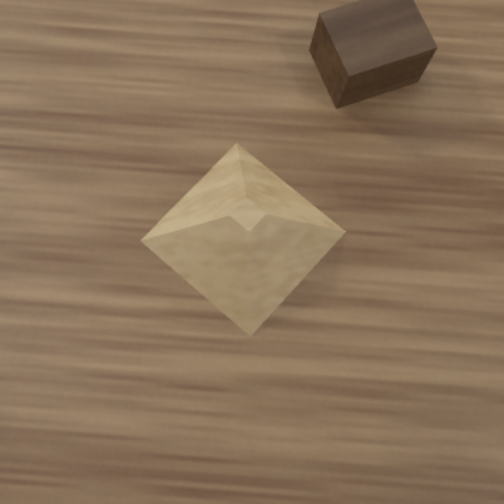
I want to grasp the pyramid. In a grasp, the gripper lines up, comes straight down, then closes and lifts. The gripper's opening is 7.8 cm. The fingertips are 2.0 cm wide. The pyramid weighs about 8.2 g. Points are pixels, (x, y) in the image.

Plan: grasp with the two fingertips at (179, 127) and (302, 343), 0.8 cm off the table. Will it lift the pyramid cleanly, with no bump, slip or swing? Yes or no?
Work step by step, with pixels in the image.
Way in: clear.
The fingers overlap it by 0.8 cm from their tips.
They meet a corner or a slope.
That's too steep for friction to hold.
Answer: No
